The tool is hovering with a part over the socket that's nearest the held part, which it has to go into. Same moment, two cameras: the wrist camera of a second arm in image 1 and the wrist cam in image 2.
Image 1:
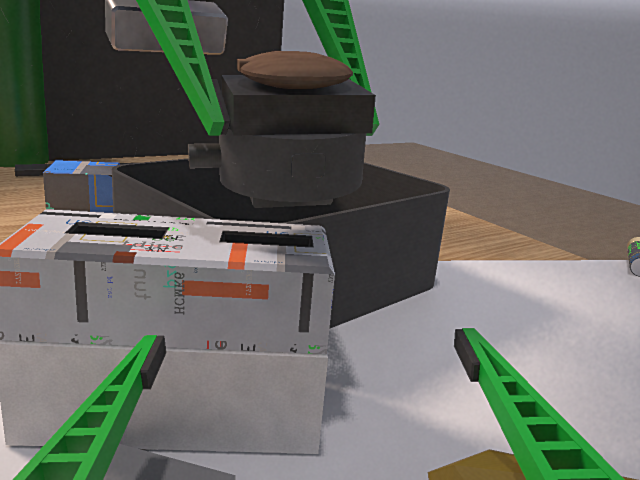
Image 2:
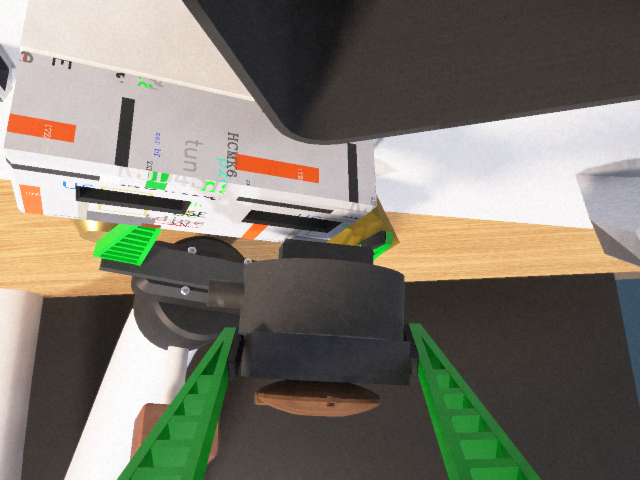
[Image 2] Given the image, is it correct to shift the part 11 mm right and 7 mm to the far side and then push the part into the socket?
No. That move goes the wrong way. Tilt the part's tail end 4 deg right and 4 deg to the near side, pivoting on its tip. Turn it 11 deg clockwise, as seen from its tail end. Move the part 11 mm left and 7 mm to the far side. Then push it straight in.
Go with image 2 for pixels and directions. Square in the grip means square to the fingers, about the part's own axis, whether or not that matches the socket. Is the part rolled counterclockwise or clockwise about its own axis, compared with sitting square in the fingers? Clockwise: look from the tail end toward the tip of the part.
clockwise
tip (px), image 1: (290, 201)
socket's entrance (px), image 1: (267, 238)
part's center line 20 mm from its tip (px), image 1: (292, 145)
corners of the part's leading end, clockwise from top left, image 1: (251, 199), (324, 195), (330, 204), (254, 208)
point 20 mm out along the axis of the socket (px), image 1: (270, 180)
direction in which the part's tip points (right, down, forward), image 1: [-0.05, 0.90, 0.42]
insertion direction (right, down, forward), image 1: [-0.08, 0.94, 0.34]
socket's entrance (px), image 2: (291, 222)
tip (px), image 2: (326, 246)
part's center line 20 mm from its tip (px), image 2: (322, 311)
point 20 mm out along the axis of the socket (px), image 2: (291, 282)
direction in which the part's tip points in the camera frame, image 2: [0.05, -0.97, 0.24]
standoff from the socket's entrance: 10 mm
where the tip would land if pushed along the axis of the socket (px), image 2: (325, 214)
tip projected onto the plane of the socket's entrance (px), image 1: (288, 229)
